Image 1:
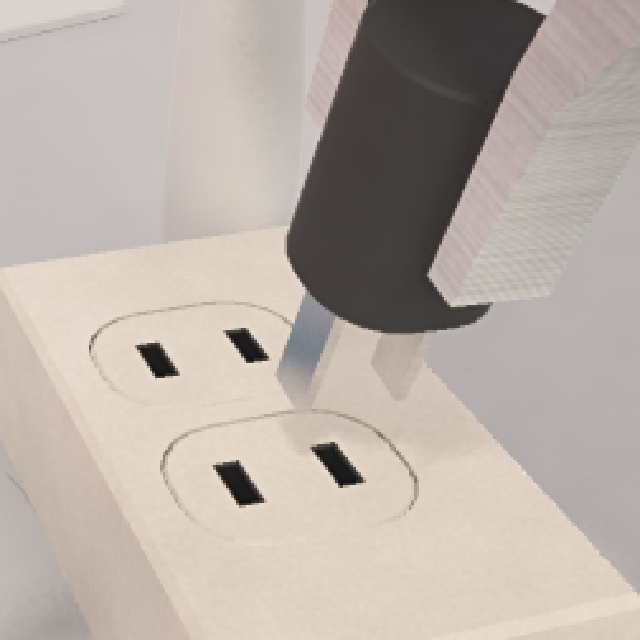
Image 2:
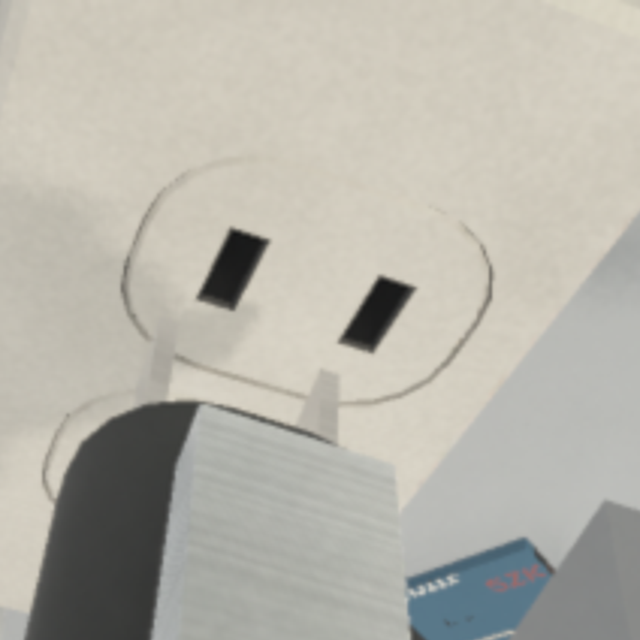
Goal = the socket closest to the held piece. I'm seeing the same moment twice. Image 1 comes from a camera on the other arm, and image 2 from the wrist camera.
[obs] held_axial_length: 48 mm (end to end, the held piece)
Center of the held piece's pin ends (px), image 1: [339, 389]
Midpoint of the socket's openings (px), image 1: [288, 473]
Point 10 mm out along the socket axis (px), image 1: [295, 403]
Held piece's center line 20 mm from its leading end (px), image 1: [392, 259]
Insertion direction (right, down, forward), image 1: [-0.01, 0.88, 0.48]
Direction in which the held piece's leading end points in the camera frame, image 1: [-0.17, 0.77, 0.62]
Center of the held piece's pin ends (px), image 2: [237, 376]
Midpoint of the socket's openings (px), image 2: [305, 293]
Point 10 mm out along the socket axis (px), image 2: [302, 386]
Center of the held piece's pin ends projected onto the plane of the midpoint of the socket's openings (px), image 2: [243, 272]
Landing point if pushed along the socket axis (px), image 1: [330, 466]

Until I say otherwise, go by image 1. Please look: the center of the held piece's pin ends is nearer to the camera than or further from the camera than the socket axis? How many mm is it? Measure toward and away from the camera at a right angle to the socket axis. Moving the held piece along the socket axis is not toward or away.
2.5 mm further

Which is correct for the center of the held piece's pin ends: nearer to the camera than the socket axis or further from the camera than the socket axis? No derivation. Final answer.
Further

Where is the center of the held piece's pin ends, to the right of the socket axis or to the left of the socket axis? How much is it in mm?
4.8 mm right

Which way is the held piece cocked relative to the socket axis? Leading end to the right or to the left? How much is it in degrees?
11° left

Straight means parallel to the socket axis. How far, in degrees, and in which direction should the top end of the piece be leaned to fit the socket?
11° to the left

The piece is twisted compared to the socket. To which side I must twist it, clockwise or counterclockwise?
Clockwise

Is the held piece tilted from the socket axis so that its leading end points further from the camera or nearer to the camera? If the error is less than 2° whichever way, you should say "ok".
Further

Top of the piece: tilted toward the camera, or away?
Toward

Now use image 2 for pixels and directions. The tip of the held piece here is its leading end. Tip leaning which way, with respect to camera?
Away from the camera.

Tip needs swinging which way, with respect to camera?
Toward the camera.
